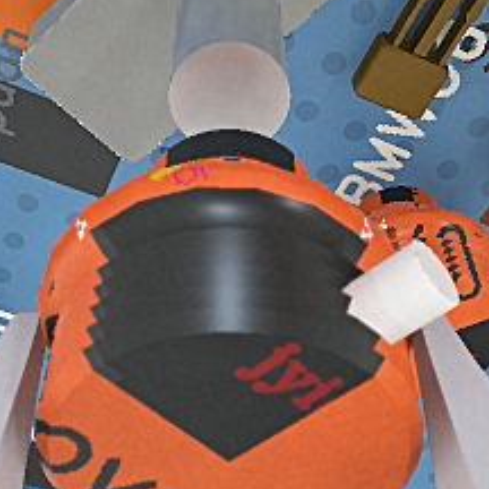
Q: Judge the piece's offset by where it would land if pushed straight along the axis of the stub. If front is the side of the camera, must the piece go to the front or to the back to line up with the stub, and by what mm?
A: To the front, 5.0 mm.

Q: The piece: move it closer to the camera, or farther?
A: Closer

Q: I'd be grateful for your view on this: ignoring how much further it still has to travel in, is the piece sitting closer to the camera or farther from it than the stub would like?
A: farther
